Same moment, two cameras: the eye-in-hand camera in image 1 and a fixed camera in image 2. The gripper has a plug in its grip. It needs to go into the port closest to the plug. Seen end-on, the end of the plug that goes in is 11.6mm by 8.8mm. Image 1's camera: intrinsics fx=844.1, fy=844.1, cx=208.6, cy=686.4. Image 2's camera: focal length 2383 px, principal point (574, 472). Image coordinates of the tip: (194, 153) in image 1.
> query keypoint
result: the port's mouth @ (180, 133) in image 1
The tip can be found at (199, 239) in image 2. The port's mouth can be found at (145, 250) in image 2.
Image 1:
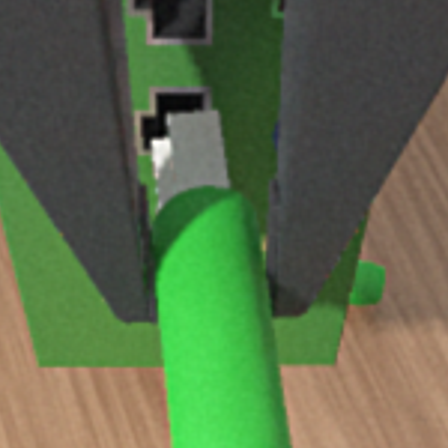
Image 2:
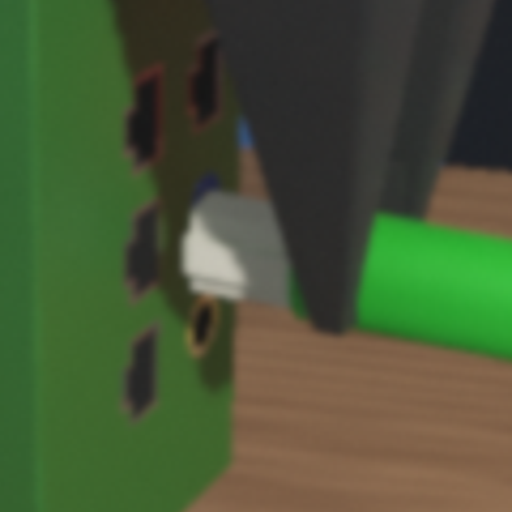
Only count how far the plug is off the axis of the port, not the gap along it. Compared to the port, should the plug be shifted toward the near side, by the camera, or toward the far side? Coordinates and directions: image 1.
Toward the far side, 2.5 mm.

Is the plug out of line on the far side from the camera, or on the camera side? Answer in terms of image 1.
On the camera side, 2.5 mm.

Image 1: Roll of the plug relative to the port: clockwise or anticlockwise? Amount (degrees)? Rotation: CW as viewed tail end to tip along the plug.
2.2° anticlockwise

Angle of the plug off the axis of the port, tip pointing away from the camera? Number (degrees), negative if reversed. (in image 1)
-0.2

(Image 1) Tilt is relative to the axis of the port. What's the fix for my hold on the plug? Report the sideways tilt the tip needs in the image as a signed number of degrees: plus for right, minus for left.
4.5°

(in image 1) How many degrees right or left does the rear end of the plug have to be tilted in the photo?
4.5° left.
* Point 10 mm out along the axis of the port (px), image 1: (181, 185)
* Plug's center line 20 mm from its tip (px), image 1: (208, 266)
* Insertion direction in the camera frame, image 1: [-0.02, -0.94, 0.34]
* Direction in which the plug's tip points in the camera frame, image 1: [-0.10, -0.94, 0.33]
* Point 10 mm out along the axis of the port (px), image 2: (212, 265)
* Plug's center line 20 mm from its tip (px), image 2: (340, 267)
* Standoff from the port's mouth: 7.0 mm
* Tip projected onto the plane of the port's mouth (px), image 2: (152, 228)
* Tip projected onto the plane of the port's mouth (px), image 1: (193, 116)

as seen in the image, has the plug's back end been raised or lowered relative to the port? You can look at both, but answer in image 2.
it's been raised.

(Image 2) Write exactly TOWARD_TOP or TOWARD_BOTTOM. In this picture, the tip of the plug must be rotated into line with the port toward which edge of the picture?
TOWARD_TOP
